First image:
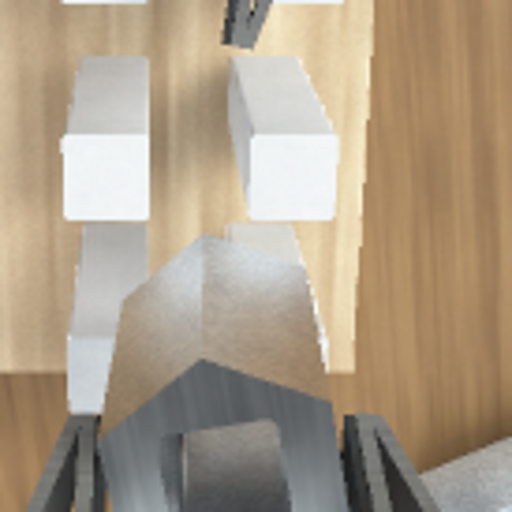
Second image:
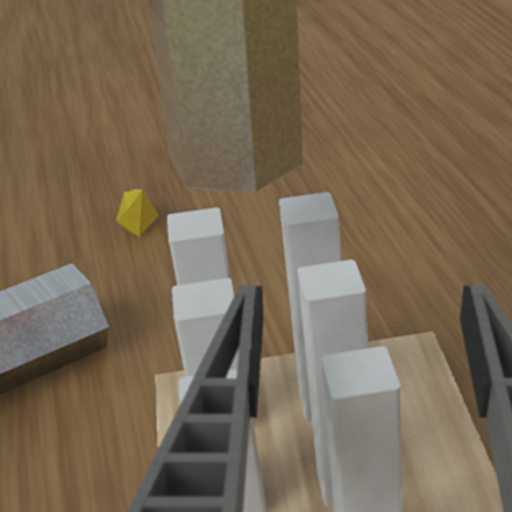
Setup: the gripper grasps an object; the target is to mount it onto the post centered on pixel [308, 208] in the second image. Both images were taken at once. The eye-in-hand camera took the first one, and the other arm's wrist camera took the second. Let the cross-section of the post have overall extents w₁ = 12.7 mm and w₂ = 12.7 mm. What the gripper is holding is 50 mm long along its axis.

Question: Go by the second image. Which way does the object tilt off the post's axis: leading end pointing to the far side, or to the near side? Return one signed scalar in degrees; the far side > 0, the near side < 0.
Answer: 1
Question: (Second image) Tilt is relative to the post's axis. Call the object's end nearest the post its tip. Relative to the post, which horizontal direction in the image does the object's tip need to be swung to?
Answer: Right
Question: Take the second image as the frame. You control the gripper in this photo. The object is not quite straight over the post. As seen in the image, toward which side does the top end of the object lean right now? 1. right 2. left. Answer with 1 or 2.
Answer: 1
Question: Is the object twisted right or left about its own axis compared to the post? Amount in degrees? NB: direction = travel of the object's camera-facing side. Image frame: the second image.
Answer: 11° right
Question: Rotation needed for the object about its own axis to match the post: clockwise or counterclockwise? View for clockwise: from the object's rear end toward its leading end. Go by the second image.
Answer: Clockwise
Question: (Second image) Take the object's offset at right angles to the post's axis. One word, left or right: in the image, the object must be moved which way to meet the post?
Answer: right
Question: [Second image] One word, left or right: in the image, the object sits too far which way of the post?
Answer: left
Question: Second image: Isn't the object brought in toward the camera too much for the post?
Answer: Yes
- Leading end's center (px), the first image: [223, 333]
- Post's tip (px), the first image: [108, 375]
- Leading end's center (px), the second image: [235, 161]
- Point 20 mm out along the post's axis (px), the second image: [301, 131]
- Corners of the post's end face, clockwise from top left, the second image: [278, 199], [329, 191], [339, 217], [285, 225]
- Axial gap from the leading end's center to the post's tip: 22.7 mm
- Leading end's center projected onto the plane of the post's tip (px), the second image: [247, 251]
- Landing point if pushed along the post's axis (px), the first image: [216, 281]
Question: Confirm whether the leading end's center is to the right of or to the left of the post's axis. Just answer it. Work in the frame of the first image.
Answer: Right
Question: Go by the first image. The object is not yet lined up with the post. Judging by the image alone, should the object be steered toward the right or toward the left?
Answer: Toward the left
